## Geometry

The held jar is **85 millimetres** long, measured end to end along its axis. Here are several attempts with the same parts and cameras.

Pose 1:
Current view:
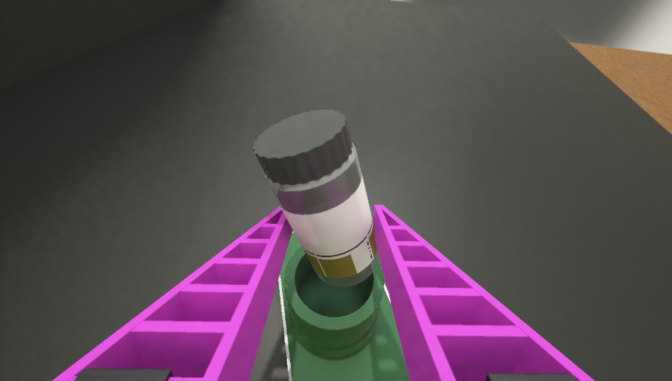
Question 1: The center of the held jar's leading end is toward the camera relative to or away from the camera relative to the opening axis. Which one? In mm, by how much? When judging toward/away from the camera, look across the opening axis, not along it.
away, 4 mm
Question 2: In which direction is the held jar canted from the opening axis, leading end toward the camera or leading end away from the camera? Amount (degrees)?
toward, 4.2°

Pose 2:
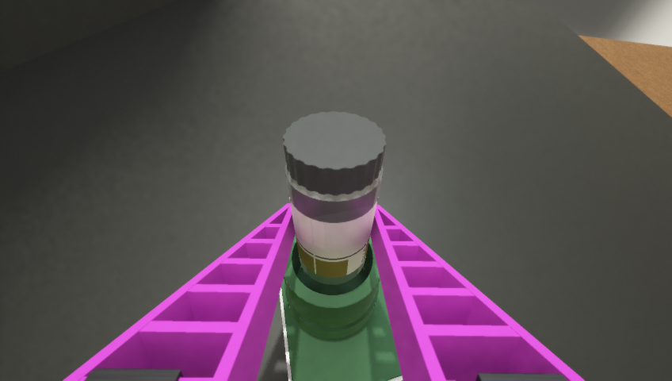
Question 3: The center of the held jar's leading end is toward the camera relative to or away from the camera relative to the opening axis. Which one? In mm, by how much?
0 mm
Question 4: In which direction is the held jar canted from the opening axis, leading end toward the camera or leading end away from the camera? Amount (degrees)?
0.0°

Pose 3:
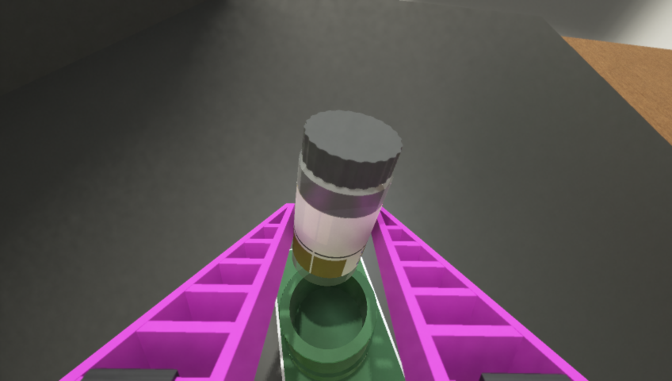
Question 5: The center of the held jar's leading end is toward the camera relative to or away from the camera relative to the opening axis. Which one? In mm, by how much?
away, 18 mm
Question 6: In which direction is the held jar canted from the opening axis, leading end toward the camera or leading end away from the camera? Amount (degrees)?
toward, 2.9°

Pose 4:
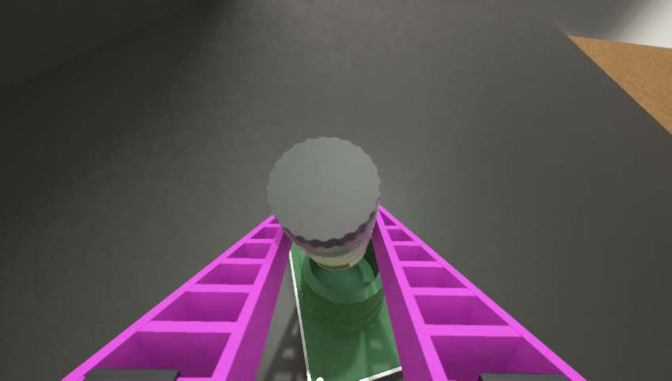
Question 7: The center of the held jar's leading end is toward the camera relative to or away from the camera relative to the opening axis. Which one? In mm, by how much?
away, 2 mm
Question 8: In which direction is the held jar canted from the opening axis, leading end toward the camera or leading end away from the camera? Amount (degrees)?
away, 21.7°
